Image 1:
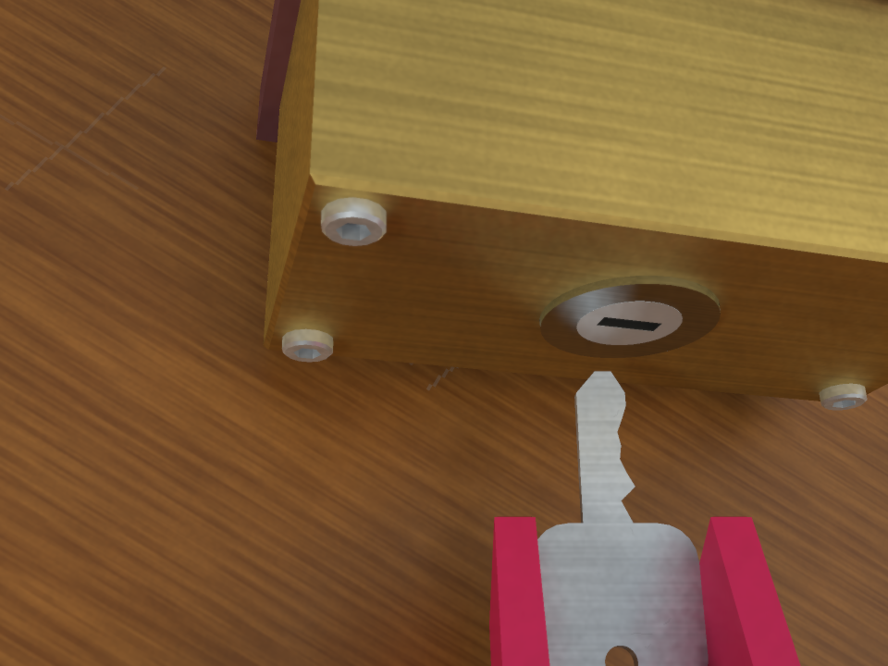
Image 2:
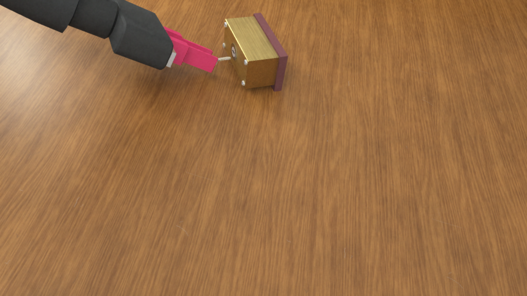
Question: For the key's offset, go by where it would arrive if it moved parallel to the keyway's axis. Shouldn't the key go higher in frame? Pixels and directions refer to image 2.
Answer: Yes
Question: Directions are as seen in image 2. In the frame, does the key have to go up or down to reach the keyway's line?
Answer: It has to go up in the frame.
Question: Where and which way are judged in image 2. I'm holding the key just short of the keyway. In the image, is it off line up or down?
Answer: down
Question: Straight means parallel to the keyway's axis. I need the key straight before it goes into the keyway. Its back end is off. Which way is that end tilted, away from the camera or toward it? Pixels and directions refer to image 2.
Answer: Away from the camera.
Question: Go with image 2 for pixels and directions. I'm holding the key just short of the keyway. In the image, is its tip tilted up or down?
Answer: Up
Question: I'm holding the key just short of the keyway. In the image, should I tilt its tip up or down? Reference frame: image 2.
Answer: Down
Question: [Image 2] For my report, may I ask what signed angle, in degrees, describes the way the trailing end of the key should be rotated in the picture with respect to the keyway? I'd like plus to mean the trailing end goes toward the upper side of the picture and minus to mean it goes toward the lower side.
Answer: +2°
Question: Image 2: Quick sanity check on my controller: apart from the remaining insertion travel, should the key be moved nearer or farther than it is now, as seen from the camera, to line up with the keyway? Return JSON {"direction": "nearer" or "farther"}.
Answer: {"direction": "nearer"}
